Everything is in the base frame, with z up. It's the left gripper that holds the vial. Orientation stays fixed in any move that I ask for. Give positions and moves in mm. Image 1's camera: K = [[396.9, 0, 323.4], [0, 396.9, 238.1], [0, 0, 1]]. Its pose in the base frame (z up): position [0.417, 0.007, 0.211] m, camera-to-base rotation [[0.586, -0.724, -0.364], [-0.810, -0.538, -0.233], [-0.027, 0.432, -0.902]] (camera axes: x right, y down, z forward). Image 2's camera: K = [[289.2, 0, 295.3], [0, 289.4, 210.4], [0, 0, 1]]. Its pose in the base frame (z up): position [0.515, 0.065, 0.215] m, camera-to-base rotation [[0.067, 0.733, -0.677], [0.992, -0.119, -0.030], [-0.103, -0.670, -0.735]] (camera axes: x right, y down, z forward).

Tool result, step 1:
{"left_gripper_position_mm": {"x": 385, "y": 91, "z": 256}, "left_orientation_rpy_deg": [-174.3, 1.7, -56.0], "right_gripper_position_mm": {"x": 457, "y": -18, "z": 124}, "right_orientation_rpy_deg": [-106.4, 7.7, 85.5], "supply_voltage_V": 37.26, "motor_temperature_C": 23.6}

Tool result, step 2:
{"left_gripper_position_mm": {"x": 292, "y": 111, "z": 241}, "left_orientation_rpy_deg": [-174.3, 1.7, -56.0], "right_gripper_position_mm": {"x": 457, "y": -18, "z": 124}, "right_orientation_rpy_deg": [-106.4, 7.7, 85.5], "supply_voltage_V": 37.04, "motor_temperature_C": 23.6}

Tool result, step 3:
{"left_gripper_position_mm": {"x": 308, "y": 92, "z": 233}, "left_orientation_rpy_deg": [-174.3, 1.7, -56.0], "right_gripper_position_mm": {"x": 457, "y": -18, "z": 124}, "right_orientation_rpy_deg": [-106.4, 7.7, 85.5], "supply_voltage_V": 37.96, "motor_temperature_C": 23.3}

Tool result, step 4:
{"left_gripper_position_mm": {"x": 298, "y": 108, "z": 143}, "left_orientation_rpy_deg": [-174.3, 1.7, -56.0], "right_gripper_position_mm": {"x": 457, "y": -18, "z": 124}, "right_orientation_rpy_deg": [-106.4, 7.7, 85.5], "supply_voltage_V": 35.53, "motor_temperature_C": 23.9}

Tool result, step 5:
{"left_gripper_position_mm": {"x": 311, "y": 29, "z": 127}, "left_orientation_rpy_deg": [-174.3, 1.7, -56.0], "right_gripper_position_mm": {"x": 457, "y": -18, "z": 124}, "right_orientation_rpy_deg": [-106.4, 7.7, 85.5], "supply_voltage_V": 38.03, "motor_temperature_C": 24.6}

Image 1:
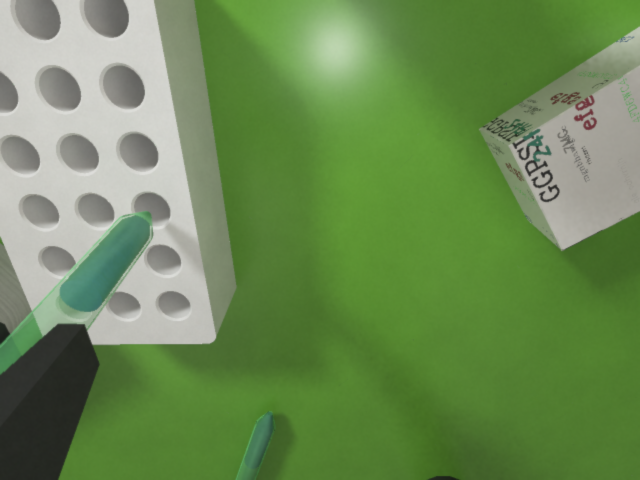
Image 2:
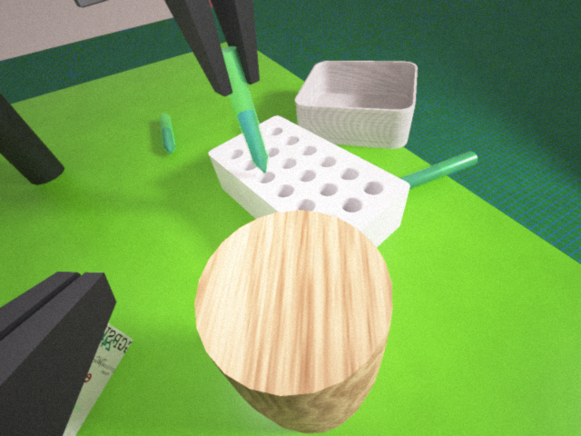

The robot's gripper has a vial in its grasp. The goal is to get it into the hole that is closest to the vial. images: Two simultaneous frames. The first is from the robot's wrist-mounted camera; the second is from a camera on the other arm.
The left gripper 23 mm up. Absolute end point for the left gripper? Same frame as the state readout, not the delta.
{"x": 311, "y": 29, "z": 150}

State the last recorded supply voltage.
38.03 V
